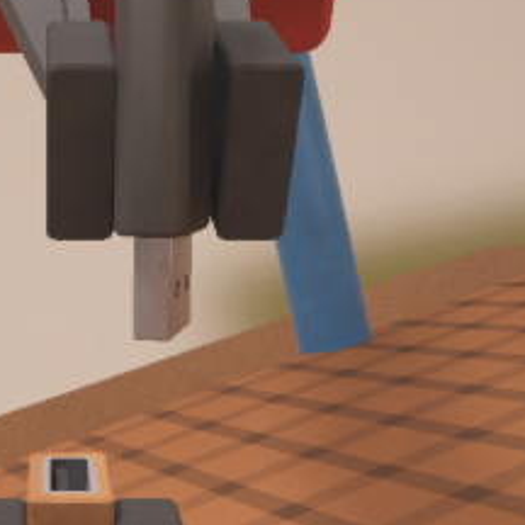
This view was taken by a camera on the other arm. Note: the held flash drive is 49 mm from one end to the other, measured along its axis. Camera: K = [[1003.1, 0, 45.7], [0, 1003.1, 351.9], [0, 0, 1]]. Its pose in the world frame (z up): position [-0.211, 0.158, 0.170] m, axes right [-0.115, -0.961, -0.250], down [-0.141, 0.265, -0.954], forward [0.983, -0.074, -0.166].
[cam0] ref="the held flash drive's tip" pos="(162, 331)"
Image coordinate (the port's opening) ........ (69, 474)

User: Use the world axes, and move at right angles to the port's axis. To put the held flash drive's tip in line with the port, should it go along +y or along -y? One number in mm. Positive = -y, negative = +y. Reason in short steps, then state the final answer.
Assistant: Move right ≈ -11.0 mm, along [-0.18, -0.95, -0.25]
Move farther from the camera ≈ -1.1 mm, along [0.98, -0.19, 0.01]
y: -11.0 × -0.95 + -1.1 × -0.19 = 10.7 mm
=> -10.7

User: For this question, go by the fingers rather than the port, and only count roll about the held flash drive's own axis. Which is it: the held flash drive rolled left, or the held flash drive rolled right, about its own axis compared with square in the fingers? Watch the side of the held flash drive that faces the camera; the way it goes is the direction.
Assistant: left

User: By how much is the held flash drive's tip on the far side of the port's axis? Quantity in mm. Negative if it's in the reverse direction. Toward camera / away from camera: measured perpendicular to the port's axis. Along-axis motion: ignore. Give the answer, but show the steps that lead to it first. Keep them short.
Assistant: Leading end at (162, 331), port at (69, 474)
Gap along the axis ≈ 17.7 mm
Pushed straight in, it lands at (159, 473)
Its miss has a component of 2.9 px farther from the camera
Scale that way ≈ 2.61 px/mm
Offset = 2.9 / 2.61 = 1.1 mm
=> 1.1

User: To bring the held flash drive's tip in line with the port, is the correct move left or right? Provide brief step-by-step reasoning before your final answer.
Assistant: Leading end at (162, 331), port at (69, 474)
Gap along the axis ≈ 17.7 mm
Pushed straight in, it lands at (159, 473)
Its miss has a component of 89.5 px right
Scale that way ≈ 8.15 px/mm
Offset = 89.5 / 8.15 = 11.0 mm
=> left

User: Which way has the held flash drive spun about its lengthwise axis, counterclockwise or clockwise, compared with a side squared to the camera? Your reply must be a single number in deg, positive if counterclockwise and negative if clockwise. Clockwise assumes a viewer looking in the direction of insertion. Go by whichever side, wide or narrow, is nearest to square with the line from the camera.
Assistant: -12

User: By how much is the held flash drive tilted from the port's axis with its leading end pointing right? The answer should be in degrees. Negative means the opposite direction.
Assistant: 0

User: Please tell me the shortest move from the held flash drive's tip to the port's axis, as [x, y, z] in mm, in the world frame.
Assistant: [1.0, 10.6, 2.8]

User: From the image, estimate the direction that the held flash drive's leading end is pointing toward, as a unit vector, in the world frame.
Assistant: [0.06, 0.24, -0.97]

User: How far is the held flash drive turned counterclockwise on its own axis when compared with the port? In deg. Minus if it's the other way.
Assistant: -19

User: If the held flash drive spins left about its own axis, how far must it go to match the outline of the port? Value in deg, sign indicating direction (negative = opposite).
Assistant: -19

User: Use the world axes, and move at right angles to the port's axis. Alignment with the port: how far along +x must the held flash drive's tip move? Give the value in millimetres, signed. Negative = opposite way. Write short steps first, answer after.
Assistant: Move right ≈ -11.0 mm, along [-0.18, -0.95, -0.25]
Move farther from the camera ≈ -1.1 mm, along [0.98, -0.19, 0.01]
x: -11.0 × -0.18 + -1.1 × 0.98 = 0.9 mm
=> 0.9

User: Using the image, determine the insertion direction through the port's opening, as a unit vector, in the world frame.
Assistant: [0.06, 0.24, -0.97]

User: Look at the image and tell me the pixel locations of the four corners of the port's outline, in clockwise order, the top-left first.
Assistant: (49, 458), (87, 458), (91, 491), (50, 491)

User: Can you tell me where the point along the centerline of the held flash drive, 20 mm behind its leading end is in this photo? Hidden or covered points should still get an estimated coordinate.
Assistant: (165, 161)

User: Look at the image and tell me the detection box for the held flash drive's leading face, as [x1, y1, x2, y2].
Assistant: [131, 322, 190, 342]

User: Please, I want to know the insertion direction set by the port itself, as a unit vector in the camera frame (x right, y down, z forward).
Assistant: [0.00, 0.98, 0.20]

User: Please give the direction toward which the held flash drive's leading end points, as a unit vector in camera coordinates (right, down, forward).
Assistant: [0.01, 0.98, 0.20]

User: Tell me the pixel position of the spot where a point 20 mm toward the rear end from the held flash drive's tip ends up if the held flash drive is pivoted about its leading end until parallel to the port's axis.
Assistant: (166, 161)

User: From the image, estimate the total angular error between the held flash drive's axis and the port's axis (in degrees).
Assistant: 0
